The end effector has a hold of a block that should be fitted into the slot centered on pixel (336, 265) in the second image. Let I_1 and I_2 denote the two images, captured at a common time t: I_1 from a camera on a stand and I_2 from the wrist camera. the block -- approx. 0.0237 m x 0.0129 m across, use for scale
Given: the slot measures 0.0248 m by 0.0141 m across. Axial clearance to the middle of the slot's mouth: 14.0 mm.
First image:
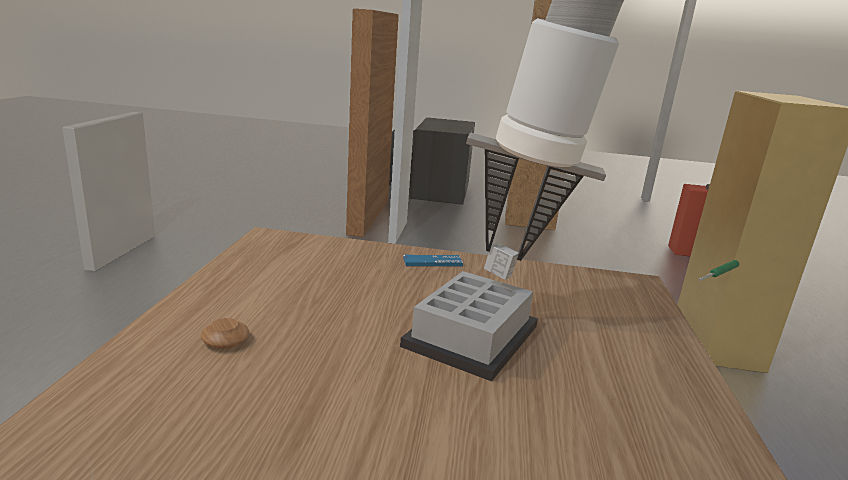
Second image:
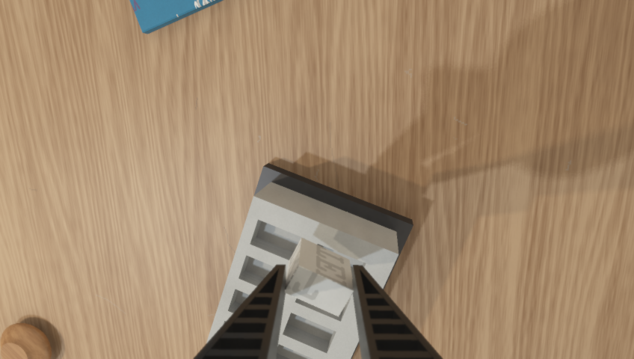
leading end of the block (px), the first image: (497, 272)
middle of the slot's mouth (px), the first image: (502, 290)
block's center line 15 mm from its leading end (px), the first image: (502, 258)
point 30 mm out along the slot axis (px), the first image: (506, 261)
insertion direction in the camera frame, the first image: [-0.07, 0.93, 0.36]
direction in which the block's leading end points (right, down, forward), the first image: [-0.22, 0.88, 0.42]
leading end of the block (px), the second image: (319, 260)
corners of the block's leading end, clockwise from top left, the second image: (301, 237), (349, 259), (336, 282), (288, 260)
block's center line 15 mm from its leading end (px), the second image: (319, 277)
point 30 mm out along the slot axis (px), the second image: (328, 298)
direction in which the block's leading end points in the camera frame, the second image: [0.01, -0.27, 0.96]
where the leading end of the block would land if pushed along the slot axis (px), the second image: (323, 247)
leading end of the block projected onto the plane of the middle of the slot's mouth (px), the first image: (495, 285)
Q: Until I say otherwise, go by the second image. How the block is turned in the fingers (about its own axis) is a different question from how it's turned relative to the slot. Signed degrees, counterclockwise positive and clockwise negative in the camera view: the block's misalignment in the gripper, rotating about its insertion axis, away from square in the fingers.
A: -26°
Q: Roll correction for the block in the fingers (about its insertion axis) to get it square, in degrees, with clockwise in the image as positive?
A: -26°
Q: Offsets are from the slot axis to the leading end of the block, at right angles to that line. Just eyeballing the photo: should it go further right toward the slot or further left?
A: It should go further right.
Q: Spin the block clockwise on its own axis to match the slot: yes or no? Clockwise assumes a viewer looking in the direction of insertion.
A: no
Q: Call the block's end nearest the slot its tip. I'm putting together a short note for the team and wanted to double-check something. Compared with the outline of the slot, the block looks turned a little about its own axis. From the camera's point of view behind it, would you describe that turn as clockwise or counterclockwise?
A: Clockwise
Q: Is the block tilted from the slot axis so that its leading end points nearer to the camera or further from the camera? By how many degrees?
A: 0°
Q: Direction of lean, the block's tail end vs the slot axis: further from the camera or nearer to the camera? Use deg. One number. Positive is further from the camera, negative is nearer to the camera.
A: 0
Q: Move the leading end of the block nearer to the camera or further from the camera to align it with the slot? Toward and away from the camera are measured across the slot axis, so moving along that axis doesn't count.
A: further
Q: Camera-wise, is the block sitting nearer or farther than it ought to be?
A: nearer
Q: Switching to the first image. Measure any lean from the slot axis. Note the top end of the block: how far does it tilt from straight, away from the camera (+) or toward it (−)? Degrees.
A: -2°
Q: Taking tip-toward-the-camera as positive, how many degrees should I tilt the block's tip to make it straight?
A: 2 degrees
